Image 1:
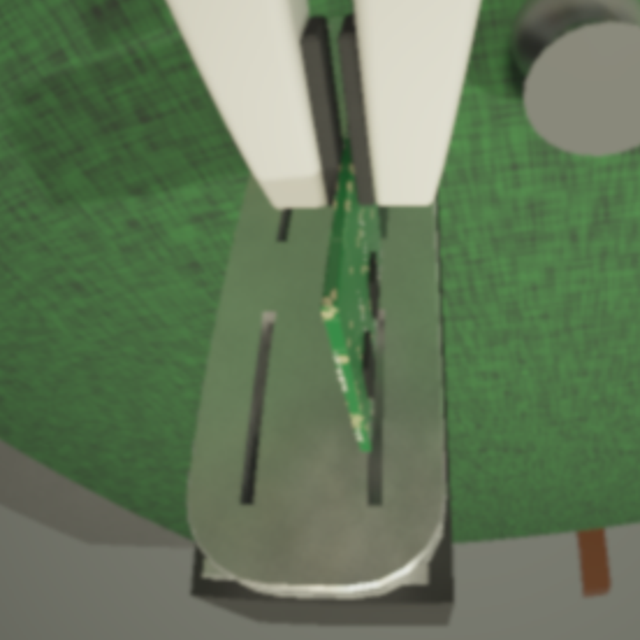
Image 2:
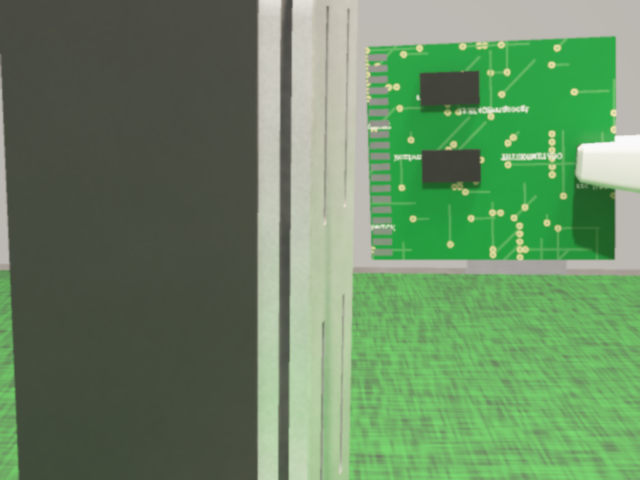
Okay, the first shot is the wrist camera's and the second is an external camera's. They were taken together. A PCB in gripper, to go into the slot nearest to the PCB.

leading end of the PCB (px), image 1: [371, 345]
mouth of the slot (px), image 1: [376, 399]
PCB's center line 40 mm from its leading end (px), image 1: [349, 188]
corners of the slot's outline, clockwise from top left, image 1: [372, 309], [385, 308], [382, 506], [367, 506]
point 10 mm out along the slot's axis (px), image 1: [371, 373]
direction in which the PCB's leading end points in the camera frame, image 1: [-0.02, 0.48, 0.88]
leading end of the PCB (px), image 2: [369, 154]
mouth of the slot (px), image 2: [326, 117]
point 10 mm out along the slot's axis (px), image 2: [379, 118]
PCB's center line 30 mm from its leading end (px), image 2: [533, 151]
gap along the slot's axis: 8.1 mm
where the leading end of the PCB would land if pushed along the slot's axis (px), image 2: [326, 153]
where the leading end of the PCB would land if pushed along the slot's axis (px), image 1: [375, 367]

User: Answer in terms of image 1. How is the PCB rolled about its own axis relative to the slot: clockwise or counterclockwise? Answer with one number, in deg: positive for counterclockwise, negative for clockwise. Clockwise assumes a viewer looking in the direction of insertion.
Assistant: -2

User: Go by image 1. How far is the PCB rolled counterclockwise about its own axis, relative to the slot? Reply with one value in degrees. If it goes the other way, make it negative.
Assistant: -2

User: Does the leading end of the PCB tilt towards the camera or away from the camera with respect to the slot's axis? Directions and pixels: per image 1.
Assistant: away

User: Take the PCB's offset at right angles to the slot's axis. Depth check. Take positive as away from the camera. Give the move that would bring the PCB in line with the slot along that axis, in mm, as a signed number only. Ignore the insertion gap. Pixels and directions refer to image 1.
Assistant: -6.7

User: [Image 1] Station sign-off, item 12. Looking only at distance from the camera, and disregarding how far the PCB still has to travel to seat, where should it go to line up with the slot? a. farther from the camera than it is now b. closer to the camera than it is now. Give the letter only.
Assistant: b
